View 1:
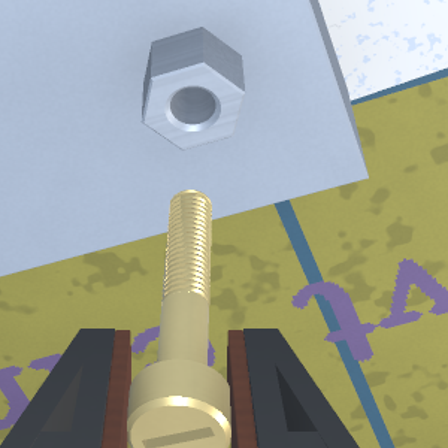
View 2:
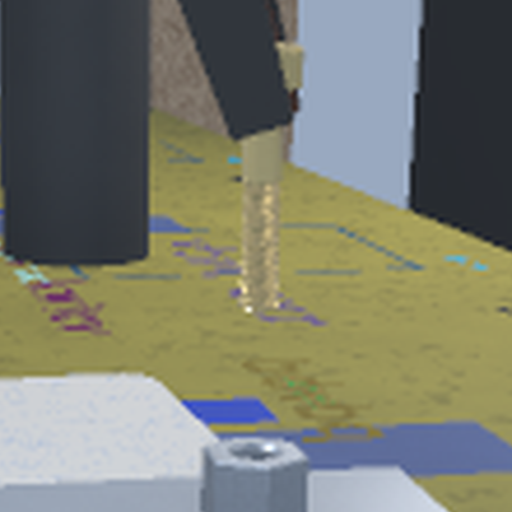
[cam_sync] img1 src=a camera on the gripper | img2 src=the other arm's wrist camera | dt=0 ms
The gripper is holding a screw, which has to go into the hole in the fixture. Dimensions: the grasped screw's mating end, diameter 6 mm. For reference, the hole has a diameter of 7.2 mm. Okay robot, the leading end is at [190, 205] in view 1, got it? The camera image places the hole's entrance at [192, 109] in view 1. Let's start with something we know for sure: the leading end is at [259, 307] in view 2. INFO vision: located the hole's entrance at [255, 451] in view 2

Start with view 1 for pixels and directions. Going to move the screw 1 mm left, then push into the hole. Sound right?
Not yet. That move goes the wrong way. Tilt the screw's back end 3° right, pivoting on its leading end. Shift the screw 1 mm right. Then guide it straight in.
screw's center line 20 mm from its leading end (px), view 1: [185, 312]
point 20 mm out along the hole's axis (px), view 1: [194, 192]
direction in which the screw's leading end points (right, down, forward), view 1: [0.05, -0.48, 0.87]
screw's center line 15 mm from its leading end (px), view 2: [261, 208]
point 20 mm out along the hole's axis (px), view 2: [260, 325]
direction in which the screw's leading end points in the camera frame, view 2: [0.00, 0.93, 0.37]
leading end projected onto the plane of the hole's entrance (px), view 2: [253, 452]
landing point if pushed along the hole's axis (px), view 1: [189, 108]
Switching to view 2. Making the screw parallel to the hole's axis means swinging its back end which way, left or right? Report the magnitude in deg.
right, 1°
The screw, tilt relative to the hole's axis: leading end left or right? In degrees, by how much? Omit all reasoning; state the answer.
right, 1°
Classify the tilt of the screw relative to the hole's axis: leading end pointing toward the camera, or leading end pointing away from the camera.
away
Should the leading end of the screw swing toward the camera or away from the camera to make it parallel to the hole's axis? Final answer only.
toward
